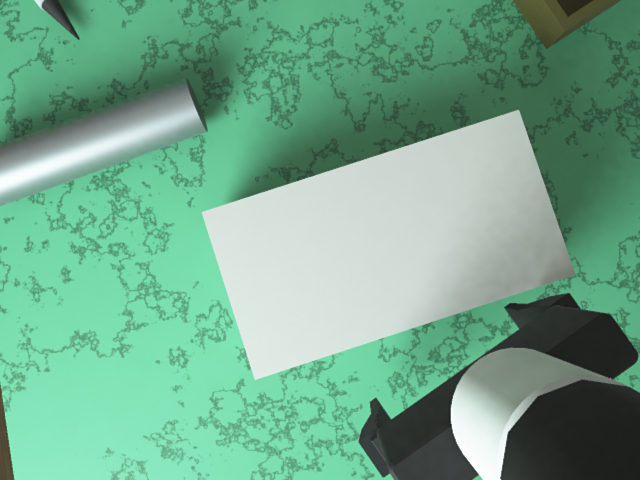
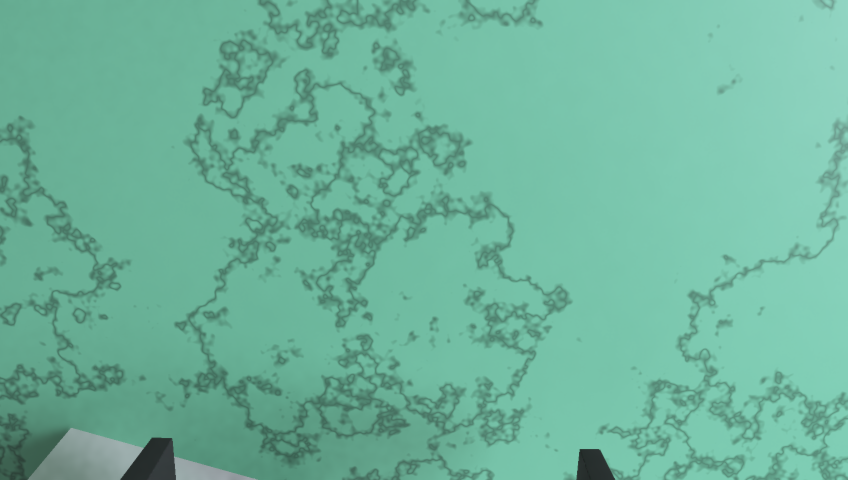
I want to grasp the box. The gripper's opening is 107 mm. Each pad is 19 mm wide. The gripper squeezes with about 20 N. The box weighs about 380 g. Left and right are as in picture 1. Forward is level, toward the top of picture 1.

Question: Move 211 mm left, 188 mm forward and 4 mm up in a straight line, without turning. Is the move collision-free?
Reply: No.
